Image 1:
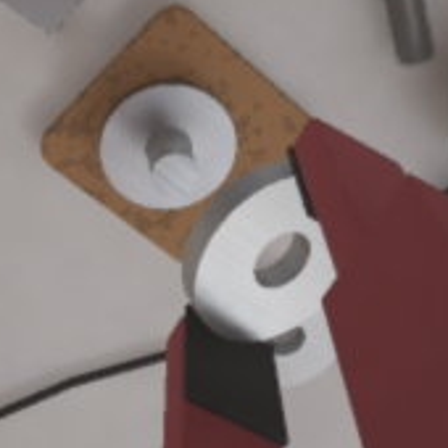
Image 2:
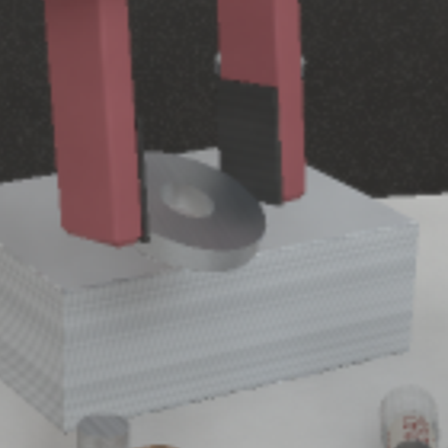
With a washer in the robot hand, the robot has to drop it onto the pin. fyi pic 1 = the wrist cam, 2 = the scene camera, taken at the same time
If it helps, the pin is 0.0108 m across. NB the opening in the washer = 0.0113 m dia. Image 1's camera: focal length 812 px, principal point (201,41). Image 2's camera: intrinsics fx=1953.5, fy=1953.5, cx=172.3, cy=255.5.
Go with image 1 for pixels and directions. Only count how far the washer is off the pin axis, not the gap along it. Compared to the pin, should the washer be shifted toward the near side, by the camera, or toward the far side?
Toward the far side, 5.5 mm.
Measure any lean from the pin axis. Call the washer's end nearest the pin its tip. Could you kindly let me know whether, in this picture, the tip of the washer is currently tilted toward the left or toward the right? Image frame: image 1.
The tip is tilted toward the left.
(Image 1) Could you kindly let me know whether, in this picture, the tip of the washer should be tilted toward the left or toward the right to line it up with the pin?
The tip should be tilted toward the right.
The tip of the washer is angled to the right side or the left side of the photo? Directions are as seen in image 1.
It is angled to the left side.
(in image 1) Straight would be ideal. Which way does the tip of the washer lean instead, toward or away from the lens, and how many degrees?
Toward the lens, 10°
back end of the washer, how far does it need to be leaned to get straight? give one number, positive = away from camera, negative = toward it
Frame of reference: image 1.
-10°
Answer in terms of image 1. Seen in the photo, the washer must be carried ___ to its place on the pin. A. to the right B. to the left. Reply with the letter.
B
